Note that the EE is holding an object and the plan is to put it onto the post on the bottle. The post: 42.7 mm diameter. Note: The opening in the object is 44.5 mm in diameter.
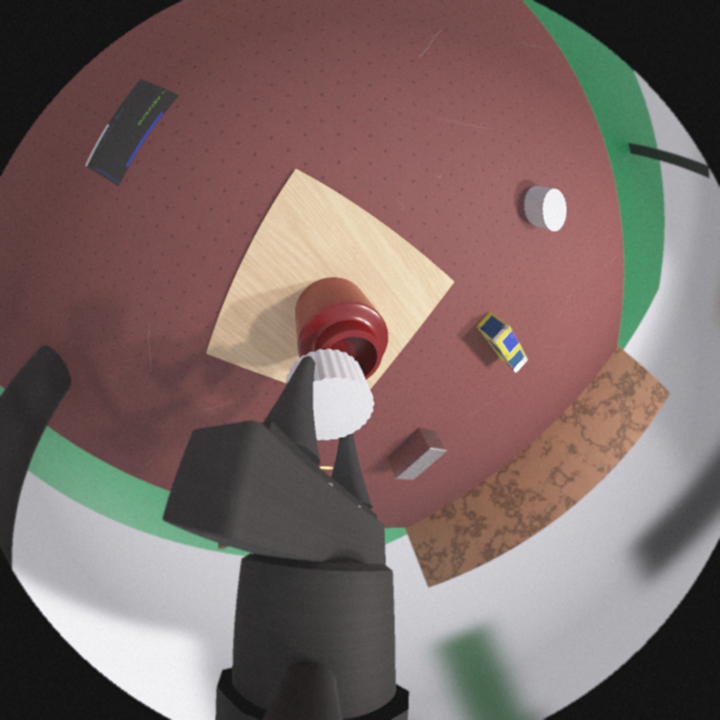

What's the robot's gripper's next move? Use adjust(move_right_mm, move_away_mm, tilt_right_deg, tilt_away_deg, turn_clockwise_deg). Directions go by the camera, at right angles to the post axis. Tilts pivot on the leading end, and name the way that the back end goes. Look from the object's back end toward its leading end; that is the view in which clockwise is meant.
adjust(19.8, -7.9, 0, 1, 0)
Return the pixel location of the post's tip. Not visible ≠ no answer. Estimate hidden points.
(350, 361)
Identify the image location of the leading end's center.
(324, 382)
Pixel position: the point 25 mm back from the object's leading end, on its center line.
(330, 409)
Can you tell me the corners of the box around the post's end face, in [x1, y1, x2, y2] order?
[318, 332, 381, 386]
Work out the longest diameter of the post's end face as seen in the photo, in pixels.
65 px
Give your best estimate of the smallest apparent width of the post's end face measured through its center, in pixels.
52 px
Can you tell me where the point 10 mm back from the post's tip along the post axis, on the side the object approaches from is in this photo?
(354, 370)
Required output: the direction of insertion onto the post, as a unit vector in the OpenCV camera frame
[-0.25, -0.57, 0.78]
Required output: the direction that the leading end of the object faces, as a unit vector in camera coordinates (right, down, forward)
[-0.24, -0.56, 0.79]
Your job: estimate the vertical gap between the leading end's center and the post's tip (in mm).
2.7 mm
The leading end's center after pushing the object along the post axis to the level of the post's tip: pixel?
(323, 379)
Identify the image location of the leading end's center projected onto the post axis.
(351, 363)
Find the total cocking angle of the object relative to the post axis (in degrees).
1°
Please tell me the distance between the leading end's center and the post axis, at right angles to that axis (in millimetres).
21.3 mm
